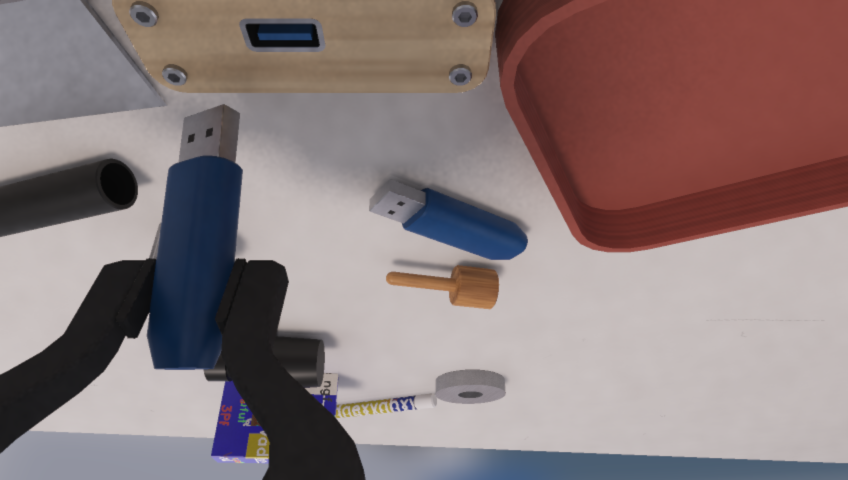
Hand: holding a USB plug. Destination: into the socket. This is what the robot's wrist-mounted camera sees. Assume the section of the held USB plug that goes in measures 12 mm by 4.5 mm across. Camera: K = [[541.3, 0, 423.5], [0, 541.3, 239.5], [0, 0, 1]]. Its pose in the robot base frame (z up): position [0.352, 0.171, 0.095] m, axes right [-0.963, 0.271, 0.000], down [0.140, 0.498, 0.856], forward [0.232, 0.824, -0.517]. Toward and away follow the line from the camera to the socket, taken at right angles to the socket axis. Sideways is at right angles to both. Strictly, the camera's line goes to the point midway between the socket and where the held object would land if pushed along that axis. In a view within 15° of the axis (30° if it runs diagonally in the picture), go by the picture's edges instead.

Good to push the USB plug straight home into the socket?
No. Swing the USB plug's tail end 7 degrees left and 14 degrees toward the camera, pivoting on its tip. Roll it 28 degrees clockwise, as seen from its tail end. Move the USB plug 9.1 mm right and 24.9 mm toward the camera. Then push it straight in.
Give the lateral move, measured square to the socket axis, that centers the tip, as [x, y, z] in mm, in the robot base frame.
[-23.2, -12.9, 0.0]
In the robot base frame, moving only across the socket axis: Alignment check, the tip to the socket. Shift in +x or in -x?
-x
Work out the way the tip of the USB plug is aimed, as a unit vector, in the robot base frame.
[-0.06, -0.26, -0.96]
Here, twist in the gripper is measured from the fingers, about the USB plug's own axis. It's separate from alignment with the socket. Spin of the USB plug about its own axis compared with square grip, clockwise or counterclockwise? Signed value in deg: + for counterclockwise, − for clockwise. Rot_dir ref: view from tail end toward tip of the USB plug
+28
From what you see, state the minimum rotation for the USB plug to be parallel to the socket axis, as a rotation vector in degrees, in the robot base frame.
[15, -4, 0]
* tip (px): (211, 114)
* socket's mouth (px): (283, 35)
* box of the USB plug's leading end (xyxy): [183, 102, 241, 126]
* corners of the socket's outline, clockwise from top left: (244, 23), (315, 23), (320, 47), (252, 47)
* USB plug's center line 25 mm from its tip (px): (199, 229)
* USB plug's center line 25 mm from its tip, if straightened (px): (184, 214)
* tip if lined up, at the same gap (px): (282, 40)
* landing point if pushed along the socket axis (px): (213, 110)
